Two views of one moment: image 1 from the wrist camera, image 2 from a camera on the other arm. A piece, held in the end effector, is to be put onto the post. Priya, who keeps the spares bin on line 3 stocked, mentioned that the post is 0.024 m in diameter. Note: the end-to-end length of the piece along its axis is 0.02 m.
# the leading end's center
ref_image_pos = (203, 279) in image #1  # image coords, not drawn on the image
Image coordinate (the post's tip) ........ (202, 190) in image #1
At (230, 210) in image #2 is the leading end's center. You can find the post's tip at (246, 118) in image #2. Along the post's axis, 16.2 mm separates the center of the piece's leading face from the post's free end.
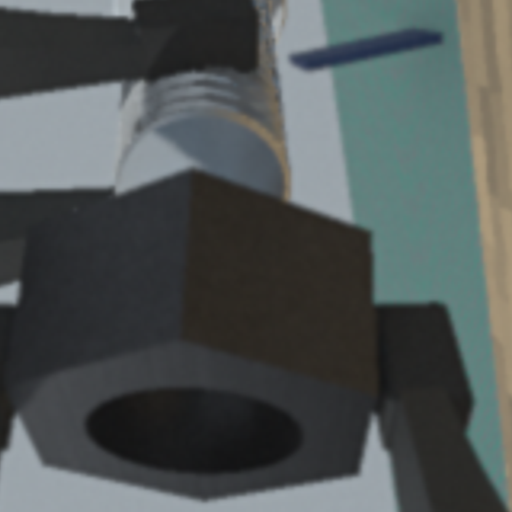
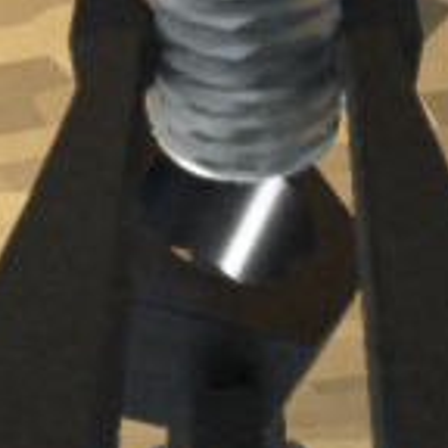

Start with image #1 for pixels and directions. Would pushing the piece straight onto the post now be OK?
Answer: No. Swing the piece's tail end 4° right and 21° closer to the camera, pivoting on its leading end. Move the piece 2 mm closer to the camera. Then guide it straight on.
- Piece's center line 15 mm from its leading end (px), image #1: (196, 391)
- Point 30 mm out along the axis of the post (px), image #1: (204, 340)
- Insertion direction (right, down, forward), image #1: [0.00, -0.66, 0.75]
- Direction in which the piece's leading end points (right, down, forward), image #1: [0.06, -0.88, 0.46]
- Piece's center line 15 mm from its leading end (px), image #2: (192, 286)
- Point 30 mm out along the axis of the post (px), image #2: (246, 279)
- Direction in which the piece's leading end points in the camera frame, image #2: [0.36, -0.79, -0.49]
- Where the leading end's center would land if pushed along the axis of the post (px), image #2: (229, 118)
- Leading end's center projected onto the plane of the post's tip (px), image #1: (202, 204)
